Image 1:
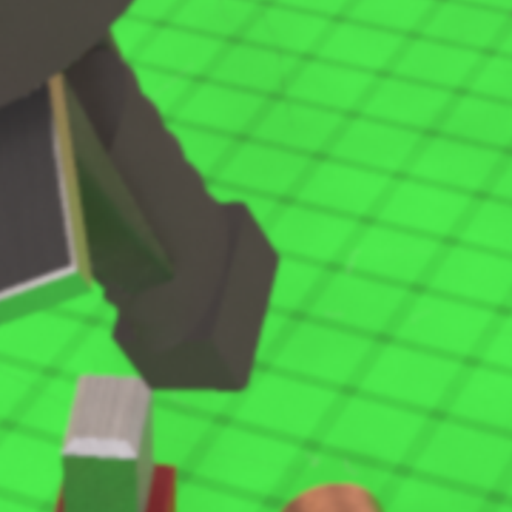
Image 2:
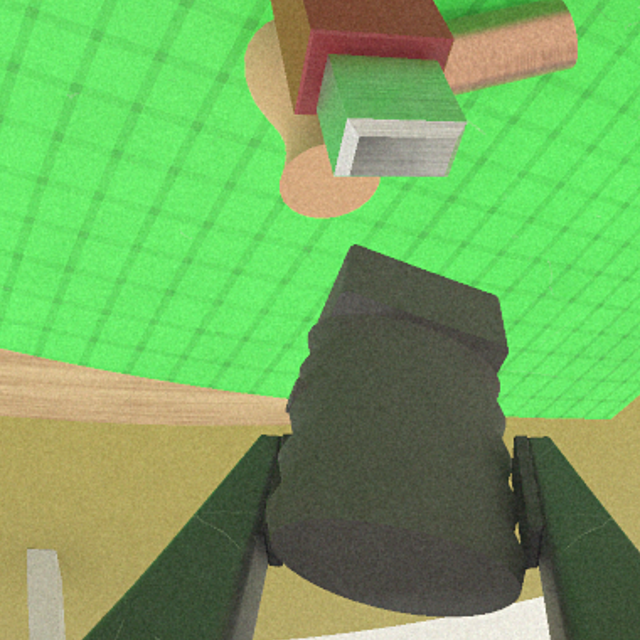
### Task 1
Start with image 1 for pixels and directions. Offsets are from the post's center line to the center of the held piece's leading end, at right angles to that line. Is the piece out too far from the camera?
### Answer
No
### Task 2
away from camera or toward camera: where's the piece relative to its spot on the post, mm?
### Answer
toward camera, 2.3 mm
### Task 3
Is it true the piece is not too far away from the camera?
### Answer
Yes
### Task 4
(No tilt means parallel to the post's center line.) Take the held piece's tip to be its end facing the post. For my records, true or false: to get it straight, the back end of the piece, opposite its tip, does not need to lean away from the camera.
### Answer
False
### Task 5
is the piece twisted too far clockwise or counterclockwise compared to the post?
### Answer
clockwise
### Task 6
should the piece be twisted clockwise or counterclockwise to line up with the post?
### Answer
counterclockwise
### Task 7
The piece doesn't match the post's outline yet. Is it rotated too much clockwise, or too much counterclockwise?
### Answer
It's rotated too much clockwise.
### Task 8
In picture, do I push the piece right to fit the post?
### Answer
No
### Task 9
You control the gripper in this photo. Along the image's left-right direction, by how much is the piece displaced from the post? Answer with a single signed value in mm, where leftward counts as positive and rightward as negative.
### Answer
-18.2 mm
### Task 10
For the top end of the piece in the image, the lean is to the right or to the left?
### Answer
left
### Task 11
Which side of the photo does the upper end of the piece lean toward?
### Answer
The left.
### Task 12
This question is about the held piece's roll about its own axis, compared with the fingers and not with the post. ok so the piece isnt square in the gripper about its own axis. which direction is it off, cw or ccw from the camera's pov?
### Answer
cw
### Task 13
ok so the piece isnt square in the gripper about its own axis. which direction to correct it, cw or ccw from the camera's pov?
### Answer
ccw
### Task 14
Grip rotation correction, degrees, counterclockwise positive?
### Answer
+22.7°
